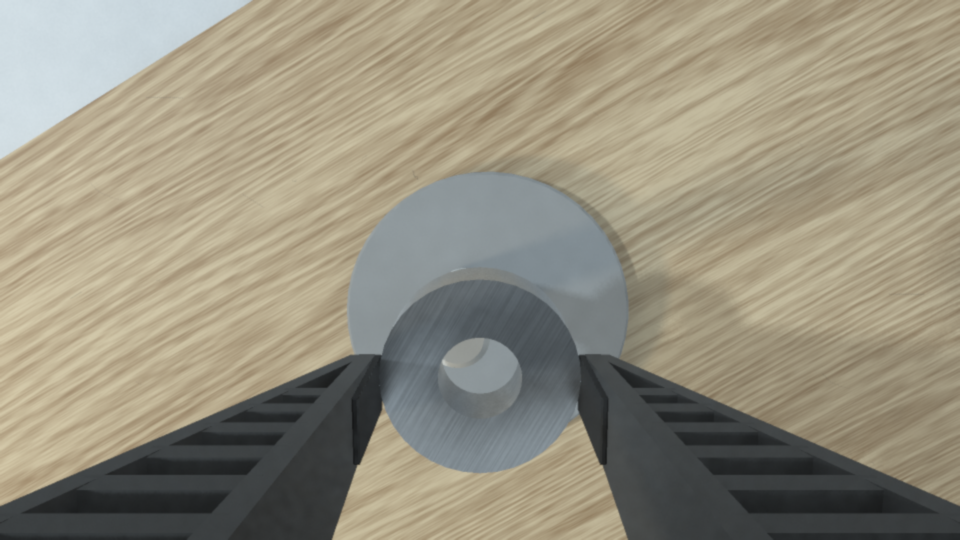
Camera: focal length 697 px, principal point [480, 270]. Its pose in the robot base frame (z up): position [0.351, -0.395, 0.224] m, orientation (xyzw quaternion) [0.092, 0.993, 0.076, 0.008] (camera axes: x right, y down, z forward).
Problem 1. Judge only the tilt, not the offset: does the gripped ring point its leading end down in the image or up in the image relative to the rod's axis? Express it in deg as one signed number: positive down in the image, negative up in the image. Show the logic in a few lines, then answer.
Leading end at [480, 357]
10 mm back along its center line: [480, 372]
If it were straight, that would be at [480, 371]
The difference has a component of 0.8 px down in the image
At about 4.99 px/mm, that's 0.8 / 4.99 = 0.2 mm
Its back end leans asin(0.2 / 10) = 1° that way, so its leading end points up in the image
Answer: -1
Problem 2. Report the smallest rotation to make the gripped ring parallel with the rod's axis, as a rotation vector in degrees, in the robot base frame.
[1, 0, 0]
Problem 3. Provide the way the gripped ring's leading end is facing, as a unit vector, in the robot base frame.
[-0.01, -0.02, -1.00]
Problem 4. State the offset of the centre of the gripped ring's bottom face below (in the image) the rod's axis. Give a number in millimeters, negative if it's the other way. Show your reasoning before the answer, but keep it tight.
Leading end at [480, 357], rod at [457, 338]
Gap along the axis ≈ 14.8 mm
Pushed straight on, it lands at [480, 339]
Its miss has a component of 1.0 px down in the image
Scale that way ≈ 4.25 px/mm
Offset = 1.0 / 4.25 = 0.2 mm
Answer: 0.2
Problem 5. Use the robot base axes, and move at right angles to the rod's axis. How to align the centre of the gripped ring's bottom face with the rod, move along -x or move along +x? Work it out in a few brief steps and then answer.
Move right ≈ -5.2 mm, along [-0.98, 0.18, 0.00]
Move down in the image ≈ -0.2 mm, along [0.18, 0.98, 0.00]
x: -5.2 × -0.98 + -0.2 × 0.18 = 5.1 mm
Answer: +x
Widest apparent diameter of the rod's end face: 53 px
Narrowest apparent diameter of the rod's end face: 51 px
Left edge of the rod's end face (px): [431, 338]
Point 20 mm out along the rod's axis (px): [454, 363]
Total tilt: 1°
